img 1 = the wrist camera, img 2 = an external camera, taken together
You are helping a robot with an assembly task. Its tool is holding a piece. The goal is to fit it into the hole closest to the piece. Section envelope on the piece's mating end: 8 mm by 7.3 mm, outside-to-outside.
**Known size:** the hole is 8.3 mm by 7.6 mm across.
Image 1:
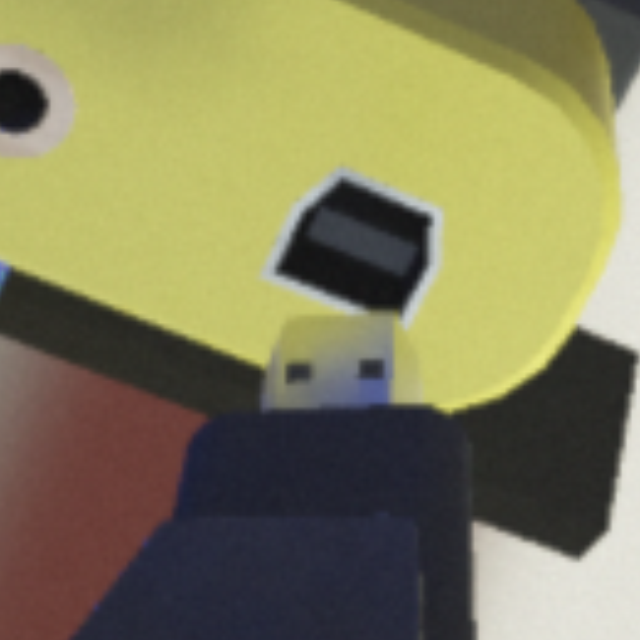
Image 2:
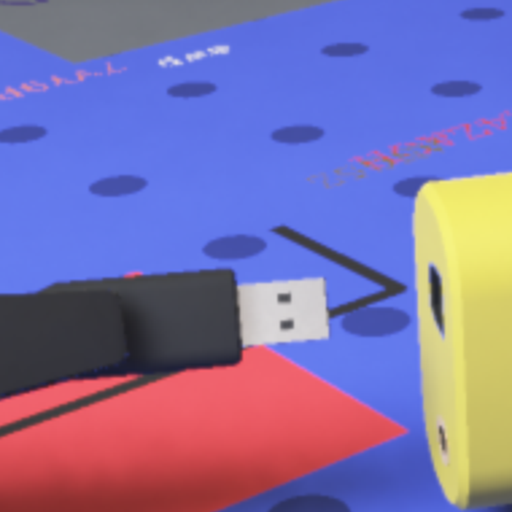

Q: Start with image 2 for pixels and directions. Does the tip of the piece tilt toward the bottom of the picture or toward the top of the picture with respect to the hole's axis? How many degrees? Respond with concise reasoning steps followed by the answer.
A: Tip at (324, 309)
20 mm back along its center line: (175, 322)
If it were straight, that would be at (175, 328)
The difference has a component of 6.2 px toward the top of the picture
At about 7.57 px/mm, that's 6.2 / 7.57 = 0.8 mm
Its rear end leans asin(0.8 / 20) = 2° that way, so its tip points toward the bottom of the picture
Final answer: down, 2°
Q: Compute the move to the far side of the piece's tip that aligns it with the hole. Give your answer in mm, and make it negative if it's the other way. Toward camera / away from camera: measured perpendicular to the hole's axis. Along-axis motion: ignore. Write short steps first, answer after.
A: Image 2: tip at (324, 309), hole at (436, 296)
Image 1: tip at (344, 372), hole at (361, 247)
Let g be the gap along the axis, d the offset away from image 2's camera, and s the offset downward in image 2
s ≈ -0.3 mm
In image 2 it looks 15.1 mm out along the axis: 0.98 g + 0.18 d = 15.1
In image 1 it looks 6.6 mm out along the axis: 0.46 g - 0.88 d + 0.14 s = 6.6
Solving: g = 15.3 mm, d = 0.5 mm
Final answer: -0.5
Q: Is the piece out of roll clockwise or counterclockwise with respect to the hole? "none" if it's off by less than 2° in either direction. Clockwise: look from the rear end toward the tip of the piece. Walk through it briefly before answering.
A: Across its tip, its midline runs from (322, 279) to (327, 339)
Matched to the hole, that would run from (324, 281) to (325, 336)
So it's rolled about 27° counterclockwise
Final answer: counterclockwise
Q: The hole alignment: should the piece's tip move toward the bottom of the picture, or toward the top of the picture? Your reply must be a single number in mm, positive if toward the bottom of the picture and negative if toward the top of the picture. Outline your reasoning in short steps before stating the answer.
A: Tip at (324, 309), hole at (436, 296)
Gap along the axis ≈ 15.3 mm
Pushed straight in, it lands at (435, 294)
Its miss has a component of 2.2 px toward the top of the picture
Scale that way ≈ 7.38 px/mm
Offset = 2.2 / 7.38 = 0.3 mm
Final answer: 0.3
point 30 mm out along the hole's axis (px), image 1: (310, 551)
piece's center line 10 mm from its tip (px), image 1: (335, 485)
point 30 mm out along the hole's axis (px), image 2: (216, 325)
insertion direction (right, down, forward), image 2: [0.98, -0.11, 0.19]
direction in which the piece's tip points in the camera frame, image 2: [0.98, -0.07, 0.20]
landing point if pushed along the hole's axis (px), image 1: (366, 240)
